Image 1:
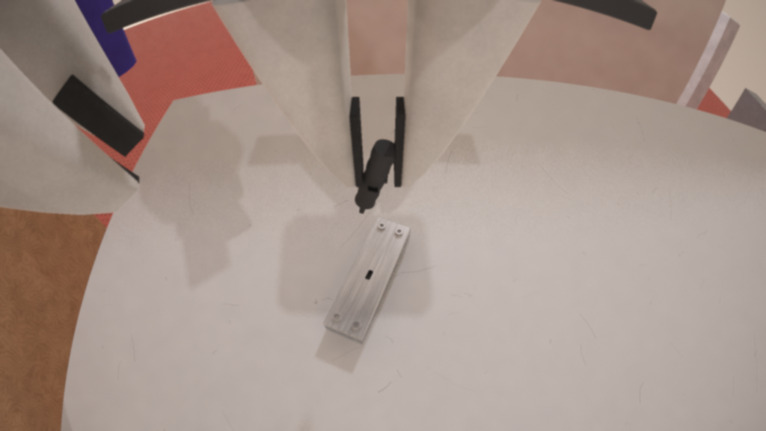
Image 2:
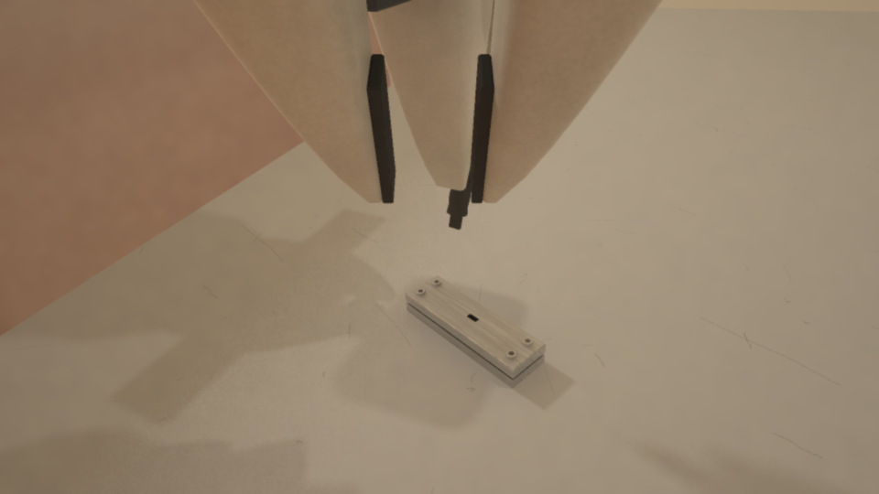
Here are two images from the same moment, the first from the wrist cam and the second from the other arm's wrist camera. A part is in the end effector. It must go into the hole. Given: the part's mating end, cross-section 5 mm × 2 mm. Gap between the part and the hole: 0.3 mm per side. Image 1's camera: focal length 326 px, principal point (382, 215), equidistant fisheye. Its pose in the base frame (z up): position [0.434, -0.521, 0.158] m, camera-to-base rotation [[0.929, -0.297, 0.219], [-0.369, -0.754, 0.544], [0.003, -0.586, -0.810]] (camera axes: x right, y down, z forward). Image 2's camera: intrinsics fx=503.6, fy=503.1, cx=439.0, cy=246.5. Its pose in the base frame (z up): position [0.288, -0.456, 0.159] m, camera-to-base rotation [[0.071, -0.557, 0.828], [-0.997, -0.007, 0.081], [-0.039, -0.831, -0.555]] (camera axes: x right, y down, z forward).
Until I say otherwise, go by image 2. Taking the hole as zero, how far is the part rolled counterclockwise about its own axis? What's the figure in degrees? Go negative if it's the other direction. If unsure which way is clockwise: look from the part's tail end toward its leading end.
19
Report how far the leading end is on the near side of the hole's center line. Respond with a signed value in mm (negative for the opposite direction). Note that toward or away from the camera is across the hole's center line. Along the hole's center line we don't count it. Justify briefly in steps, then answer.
Image 2: leading end at (454, 227), hole at (472, 317)
Image 1: leading end at (361, 208), hole at (369, 274)
Let g be the gap along the axis, d the offset away from image 2's camera, and s the offset to the right in image 2
s ≈ -6.9 mm
In image 2 it looks 34.6 mm out along the axis: 0.75 g + 0.67 d + 0.01 s = 34.6
In image 1 it looks -0.9 mm across the axis (right is positive): 0.95 d + 0.32 s = -0.9
Solving: g = 45.0 mm, d = 1.4 mm
Answer: -1.4
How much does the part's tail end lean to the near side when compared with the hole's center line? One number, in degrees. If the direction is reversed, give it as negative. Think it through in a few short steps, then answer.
Leading end at (454, 227)
10 mm back along its center line: (458, 203)
If it were straight, that would be at (454, 205)
The difference has a component of 2.6 px to the far side
At about 1.28 px/mm, that's 2.6 / 1.28 = 2.0 mm
Its tail end leans asin(2.0 / 10) = 12° that way, so its leading end points to the near side
Answer: -12
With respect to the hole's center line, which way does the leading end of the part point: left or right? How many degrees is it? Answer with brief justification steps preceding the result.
Leading end at (454, 227)
10 mm back along its center line: (458, 203)
If it were straight, that would be at (454, 205)
The difference has a component of 4.5 px right
At about 2.64 px/mm, that's 4.5 / 2.64 = 1.7 mm
Its tail end leans asin(1.7 / 10) = 10° that way, so its leading end points left
Answer: 10° left
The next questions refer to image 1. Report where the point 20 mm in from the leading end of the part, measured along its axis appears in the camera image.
(374, 178)
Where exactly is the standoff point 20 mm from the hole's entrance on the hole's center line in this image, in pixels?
(367, 255)
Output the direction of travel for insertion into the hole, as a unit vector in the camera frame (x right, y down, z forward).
[0.00, 0.59, 0.81]
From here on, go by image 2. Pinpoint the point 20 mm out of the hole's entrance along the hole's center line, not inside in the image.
(472, 281)
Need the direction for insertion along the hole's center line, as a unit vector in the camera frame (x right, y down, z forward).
[0.04, 0.83, 0.56]
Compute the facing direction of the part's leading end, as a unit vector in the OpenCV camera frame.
[-0.14, 0.92, 0.37]
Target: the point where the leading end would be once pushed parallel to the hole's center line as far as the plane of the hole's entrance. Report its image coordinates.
(456, 315)
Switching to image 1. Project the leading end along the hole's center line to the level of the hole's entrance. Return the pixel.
(366, 262)
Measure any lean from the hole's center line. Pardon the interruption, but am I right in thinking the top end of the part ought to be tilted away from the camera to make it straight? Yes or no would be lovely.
Yes
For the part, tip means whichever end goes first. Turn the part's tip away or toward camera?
toward
